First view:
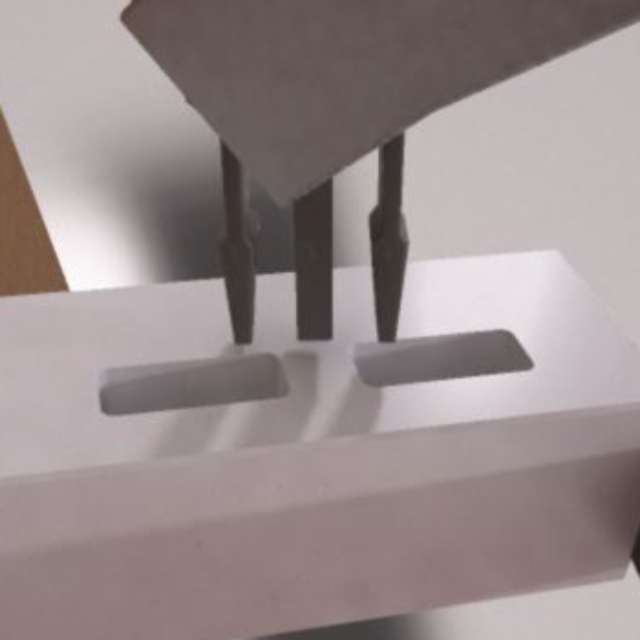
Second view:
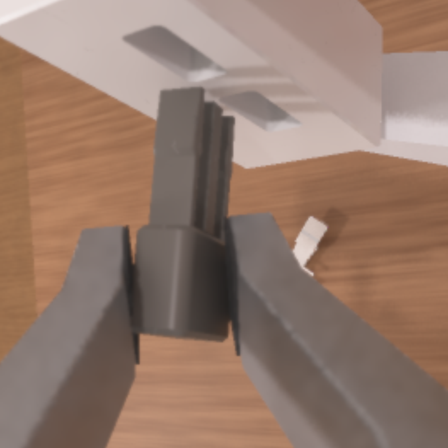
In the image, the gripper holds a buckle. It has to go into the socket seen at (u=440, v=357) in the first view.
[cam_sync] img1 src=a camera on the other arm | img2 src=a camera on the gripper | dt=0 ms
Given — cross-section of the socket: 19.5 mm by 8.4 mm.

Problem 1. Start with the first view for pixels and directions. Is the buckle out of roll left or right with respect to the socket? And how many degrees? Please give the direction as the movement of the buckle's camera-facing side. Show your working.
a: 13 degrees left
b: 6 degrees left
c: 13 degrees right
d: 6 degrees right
Across its tip, its midline runs from [236, 325] to [393, 323]
Matched to the socket, that would run from [237, 334] to [390, 314]
So it's rolled about 13° left
=> a

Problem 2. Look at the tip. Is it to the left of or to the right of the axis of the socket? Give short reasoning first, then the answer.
Tip at [314, 324], socket at [440, 357]
Gap along the axis ≈ 2.7 mm
Pushed straight in, it lands at [313, 345]
Its miss has a component of 127.6 px left
Scale that way ≈ 9.1 px/mm
Offset = 127.6 / 9.1 = 14.0 mm
=> left

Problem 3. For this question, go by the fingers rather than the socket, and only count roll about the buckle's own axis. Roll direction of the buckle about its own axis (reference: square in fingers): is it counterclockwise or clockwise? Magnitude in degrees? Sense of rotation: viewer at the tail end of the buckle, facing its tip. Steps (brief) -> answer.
Across its tip, its midline runs from [236, 325] to [393, 323]
Square in the fingers, that would run from [244, 310] to [389, 339]
So it's rolled about 23° counterclockwise
=> counterclockwise, 23 degrees

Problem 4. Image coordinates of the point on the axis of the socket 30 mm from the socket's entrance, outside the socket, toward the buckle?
[482, 78]

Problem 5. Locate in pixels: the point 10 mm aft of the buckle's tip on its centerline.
[313, 238]

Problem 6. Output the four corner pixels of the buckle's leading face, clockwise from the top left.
[238, 307], [391, 305], [396, 342], [234, 344]

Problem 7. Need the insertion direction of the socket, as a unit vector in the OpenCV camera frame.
[-0.04, 0.74, 0.67]

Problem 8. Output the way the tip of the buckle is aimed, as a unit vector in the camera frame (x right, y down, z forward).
[0.01, 0.77, 0.64]

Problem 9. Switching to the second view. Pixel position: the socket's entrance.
[176, 55]

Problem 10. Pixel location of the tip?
[199, 104]

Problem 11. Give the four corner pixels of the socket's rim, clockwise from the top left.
[118, 37], [159, 23], [230, 72], [190, 83]

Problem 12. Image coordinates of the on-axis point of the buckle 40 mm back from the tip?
[181, 324]

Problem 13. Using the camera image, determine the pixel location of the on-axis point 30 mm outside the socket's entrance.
[163, 232]

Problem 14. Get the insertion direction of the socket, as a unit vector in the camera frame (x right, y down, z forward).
[0.07, -0.98, 0.18]

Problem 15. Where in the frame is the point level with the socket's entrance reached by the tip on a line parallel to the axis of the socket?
[200, 91]

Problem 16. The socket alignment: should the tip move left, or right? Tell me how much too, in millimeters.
left, 4.5 mm

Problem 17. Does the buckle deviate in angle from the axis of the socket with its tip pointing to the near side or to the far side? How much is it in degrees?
near side, 4 degrees
